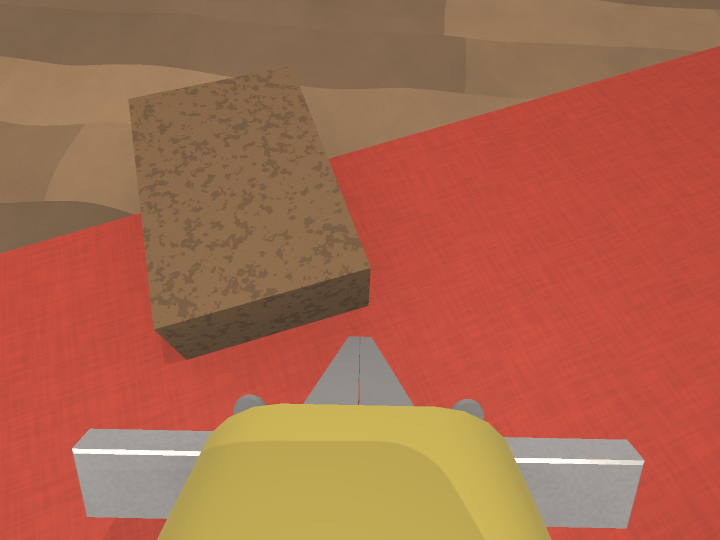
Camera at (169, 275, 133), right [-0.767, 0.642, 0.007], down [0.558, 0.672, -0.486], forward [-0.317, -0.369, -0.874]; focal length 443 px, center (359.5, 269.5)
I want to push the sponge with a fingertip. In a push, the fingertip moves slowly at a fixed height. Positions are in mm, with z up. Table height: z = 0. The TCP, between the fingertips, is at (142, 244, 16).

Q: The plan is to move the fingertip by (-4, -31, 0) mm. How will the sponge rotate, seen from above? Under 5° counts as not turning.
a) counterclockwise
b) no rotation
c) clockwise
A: b

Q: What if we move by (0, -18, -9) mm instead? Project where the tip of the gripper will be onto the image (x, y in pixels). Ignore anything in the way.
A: (322, 314)
